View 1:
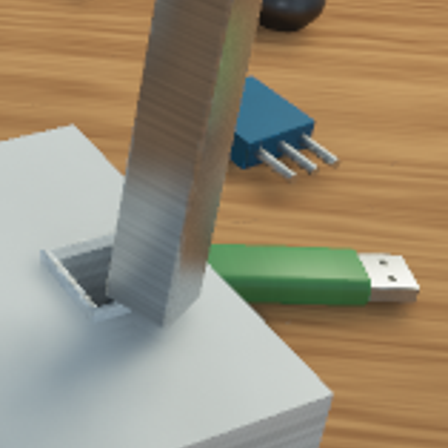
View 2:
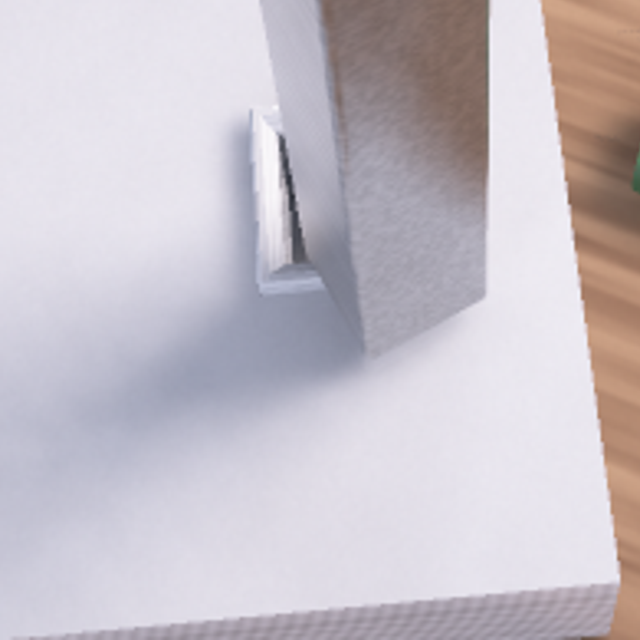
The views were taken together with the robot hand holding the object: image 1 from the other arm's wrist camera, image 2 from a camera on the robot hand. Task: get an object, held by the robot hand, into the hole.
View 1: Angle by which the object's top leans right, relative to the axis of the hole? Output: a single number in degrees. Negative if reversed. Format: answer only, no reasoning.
0.0
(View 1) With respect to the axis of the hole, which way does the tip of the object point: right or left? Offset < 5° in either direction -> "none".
none
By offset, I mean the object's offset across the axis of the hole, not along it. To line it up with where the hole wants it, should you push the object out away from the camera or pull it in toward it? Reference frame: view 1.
Push out
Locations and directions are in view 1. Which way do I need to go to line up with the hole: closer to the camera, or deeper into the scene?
Deeper into the scene.
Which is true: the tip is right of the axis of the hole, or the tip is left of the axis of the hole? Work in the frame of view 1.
Right
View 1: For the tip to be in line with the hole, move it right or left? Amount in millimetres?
9.8 mm left
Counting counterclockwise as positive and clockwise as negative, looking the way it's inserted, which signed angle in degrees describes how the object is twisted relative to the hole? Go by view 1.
23.9°
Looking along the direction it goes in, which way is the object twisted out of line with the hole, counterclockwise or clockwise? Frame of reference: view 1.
It's twisted 23.9° counterclockwise out of line.
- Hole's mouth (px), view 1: (108, 268)
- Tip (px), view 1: (152, 294)
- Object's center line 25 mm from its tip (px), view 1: (171, 197)
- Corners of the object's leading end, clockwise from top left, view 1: (102, 293), (140, 259), (202, 294), (165, 330)
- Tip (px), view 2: (395, 269)
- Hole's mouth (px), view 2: (349, 185)
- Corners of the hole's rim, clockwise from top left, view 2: (275, 127), (413, 114), (426, 245), (283, 258)
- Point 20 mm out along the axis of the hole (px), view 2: (339, 105)
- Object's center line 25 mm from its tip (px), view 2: (386, 173)
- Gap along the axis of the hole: 0.2 mm
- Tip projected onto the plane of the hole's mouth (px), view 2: (395, 269)
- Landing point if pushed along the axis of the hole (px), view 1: (152, 294)
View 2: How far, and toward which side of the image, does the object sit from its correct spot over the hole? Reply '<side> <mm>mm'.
right 4.0mm
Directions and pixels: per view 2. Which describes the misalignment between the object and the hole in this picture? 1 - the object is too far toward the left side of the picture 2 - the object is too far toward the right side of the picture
2
